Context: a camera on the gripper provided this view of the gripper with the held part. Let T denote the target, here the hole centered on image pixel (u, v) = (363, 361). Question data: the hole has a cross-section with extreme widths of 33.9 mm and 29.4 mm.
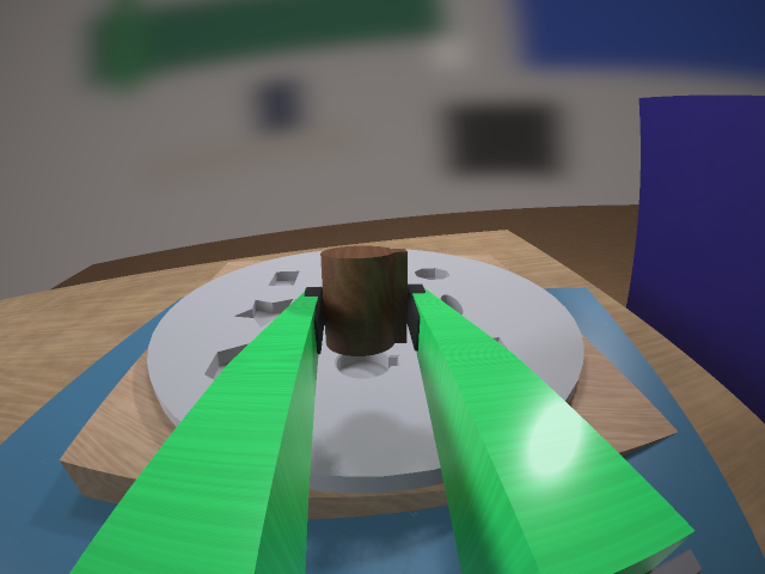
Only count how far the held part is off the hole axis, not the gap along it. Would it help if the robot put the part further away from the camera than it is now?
Yes
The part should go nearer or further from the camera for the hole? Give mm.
Further, 38.3 mm.
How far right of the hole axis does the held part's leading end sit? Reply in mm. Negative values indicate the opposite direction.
-1.1
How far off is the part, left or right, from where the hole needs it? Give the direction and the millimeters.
1.1 mm left
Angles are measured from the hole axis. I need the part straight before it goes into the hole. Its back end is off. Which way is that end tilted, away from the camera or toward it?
Away from the camera.
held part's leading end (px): [360, 341]
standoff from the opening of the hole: 35.0 mm
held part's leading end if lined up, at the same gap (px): [361, 302]
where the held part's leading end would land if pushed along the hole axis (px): [362, 407]
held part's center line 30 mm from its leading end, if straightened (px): [358, 270]
